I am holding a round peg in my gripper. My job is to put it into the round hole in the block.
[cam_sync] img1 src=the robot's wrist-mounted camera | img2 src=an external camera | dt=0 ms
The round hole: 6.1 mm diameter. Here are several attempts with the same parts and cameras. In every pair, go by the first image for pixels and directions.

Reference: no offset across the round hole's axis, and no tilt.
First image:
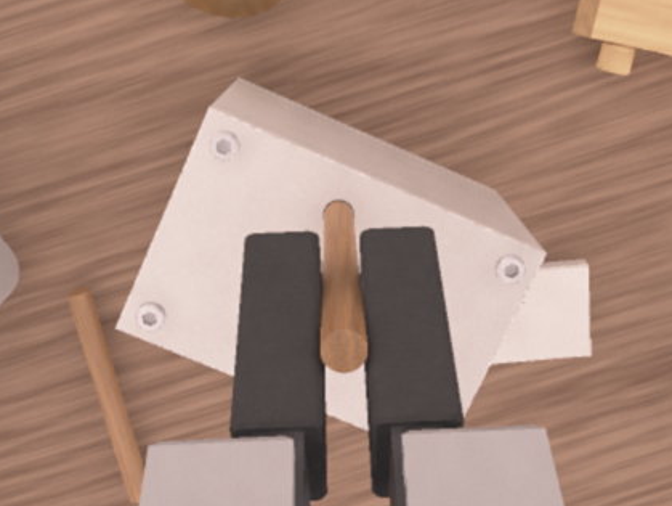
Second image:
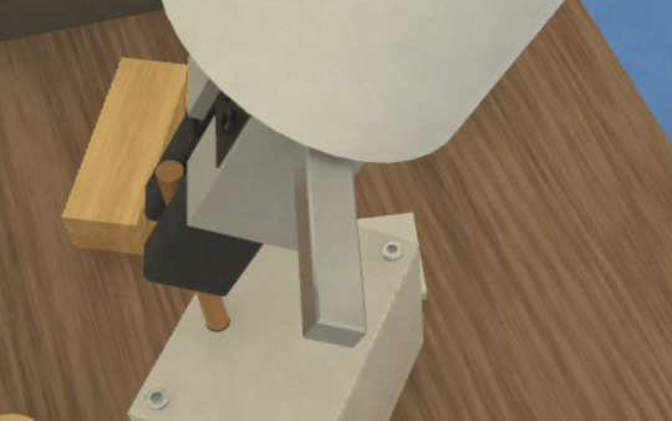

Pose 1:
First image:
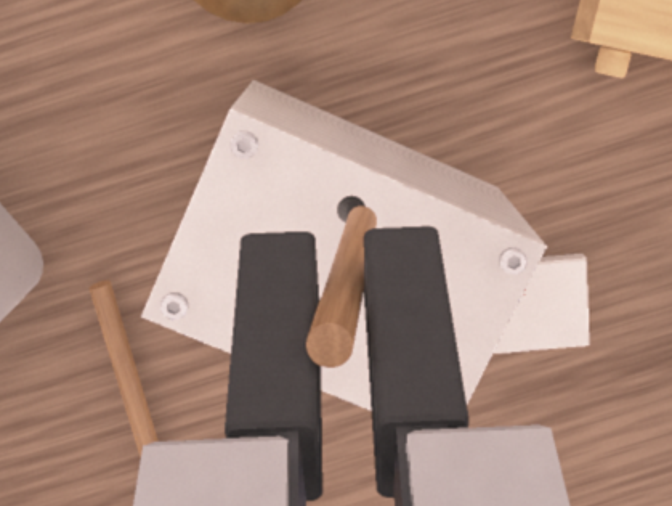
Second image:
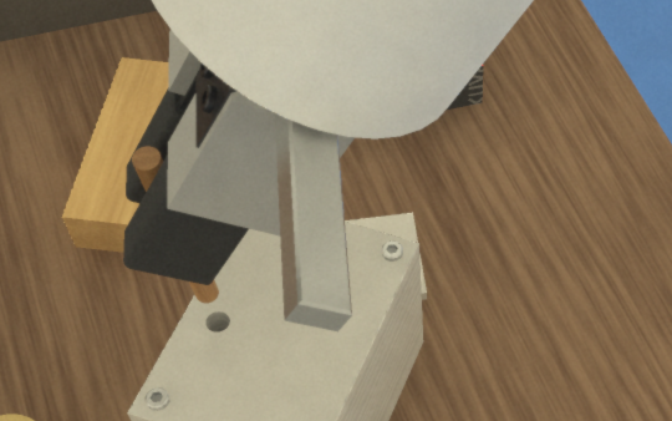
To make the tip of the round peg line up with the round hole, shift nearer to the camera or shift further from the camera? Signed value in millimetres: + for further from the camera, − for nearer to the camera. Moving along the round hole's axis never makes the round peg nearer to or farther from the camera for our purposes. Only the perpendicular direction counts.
0.6
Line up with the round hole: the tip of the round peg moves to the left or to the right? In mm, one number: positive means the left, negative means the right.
1.9
